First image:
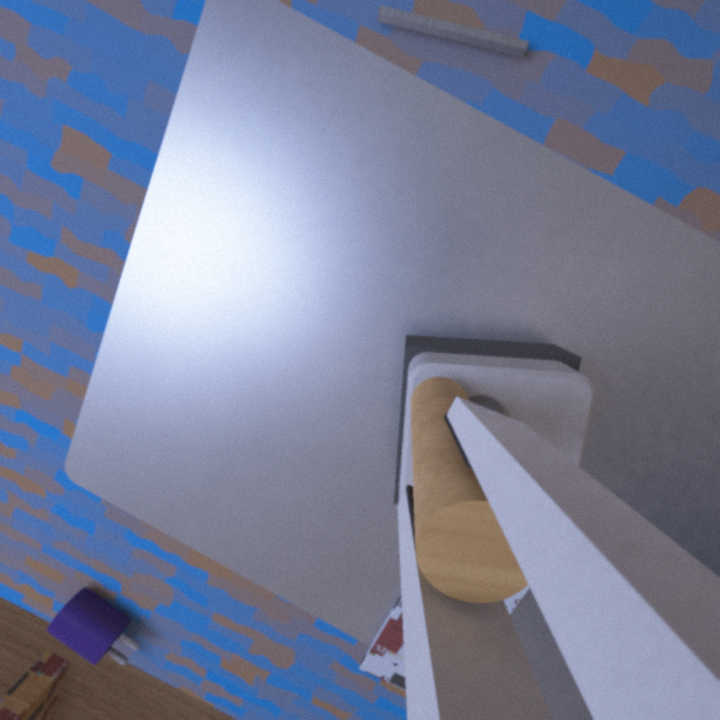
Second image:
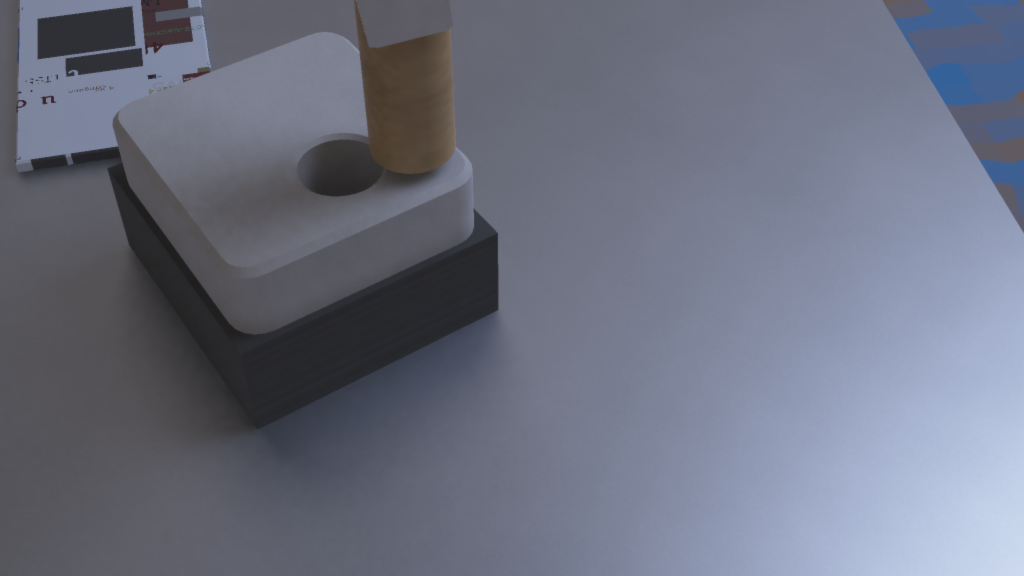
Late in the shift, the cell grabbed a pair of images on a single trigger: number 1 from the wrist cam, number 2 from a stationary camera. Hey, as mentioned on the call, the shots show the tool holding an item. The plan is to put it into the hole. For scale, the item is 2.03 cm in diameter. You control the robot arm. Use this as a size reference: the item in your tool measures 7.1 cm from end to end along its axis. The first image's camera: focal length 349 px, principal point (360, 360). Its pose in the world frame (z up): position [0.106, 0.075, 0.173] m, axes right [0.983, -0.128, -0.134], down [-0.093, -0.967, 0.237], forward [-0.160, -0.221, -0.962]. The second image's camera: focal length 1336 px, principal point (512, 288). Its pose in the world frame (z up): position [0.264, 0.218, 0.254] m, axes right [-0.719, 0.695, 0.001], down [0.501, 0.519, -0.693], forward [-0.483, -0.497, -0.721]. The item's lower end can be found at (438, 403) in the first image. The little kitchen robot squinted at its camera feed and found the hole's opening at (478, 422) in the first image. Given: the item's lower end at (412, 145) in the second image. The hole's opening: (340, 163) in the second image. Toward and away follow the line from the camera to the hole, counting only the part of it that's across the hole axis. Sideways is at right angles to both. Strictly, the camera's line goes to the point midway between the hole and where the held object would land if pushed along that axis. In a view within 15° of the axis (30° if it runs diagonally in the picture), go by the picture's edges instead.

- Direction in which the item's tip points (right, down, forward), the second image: [0.00, 0.69, 0.72]
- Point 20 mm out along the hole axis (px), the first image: (491, 448)
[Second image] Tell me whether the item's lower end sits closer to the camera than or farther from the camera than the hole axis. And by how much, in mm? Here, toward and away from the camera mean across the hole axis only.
Farther, 0.5 mm
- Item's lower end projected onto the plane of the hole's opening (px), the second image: (413, 156)
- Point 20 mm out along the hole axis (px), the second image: (331, 96)
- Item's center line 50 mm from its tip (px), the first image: (458, 482)
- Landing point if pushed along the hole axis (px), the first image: (437, 400)
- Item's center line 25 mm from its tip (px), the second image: (406, 58)
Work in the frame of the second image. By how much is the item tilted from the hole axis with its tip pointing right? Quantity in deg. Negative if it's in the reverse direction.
0
